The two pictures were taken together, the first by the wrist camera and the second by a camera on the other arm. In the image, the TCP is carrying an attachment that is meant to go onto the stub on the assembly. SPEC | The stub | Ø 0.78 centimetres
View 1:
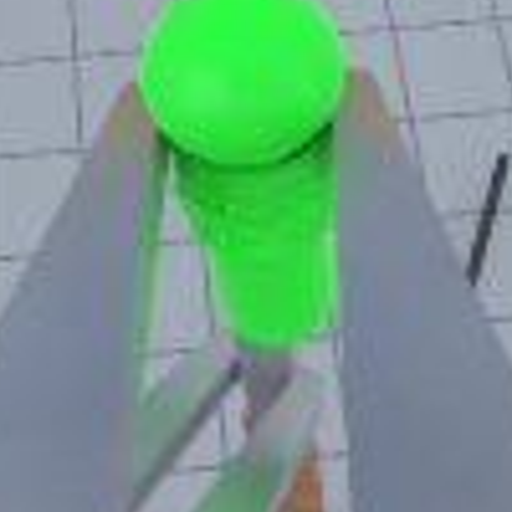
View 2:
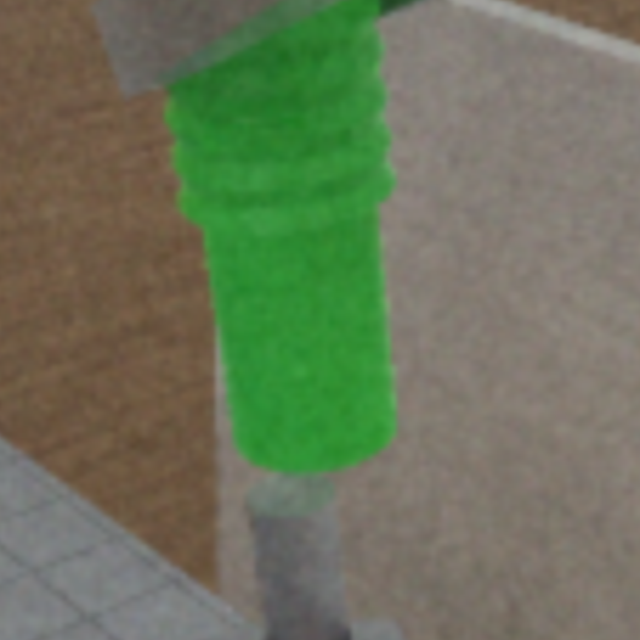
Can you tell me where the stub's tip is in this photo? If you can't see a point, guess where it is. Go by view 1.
(260, 305)
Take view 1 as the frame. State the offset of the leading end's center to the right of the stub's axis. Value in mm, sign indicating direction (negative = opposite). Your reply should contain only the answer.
2
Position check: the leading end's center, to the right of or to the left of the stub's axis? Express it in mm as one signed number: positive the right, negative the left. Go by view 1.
2
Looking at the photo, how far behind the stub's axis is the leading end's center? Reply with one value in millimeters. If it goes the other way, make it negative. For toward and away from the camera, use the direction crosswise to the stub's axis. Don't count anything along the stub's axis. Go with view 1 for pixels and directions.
-2
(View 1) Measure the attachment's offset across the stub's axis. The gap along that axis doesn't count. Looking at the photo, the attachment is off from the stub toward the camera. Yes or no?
Yes
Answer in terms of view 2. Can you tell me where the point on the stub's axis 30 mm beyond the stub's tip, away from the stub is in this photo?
(250, 170)
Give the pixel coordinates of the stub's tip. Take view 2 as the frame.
(290, 493)
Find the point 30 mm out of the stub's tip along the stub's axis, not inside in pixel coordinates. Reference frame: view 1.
(240, 171)
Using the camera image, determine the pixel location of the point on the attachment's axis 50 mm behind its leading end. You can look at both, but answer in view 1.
(237, 38)
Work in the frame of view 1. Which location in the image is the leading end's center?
(277, 291)
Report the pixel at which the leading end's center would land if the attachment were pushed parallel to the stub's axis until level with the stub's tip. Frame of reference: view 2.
(322, 490)
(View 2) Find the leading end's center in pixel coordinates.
(315, 433)
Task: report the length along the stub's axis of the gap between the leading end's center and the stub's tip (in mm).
6 mm
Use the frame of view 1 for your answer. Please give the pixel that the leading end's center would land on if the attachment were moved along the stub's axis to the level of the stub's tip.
(280, 315)
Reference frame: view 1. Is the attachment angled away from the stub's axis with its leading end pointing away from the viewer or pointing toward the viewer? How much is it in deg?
0°
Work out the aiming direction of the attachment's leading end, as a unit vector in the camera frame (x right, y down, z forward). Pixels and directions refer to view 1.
[0.10, 0.63, 0.77]
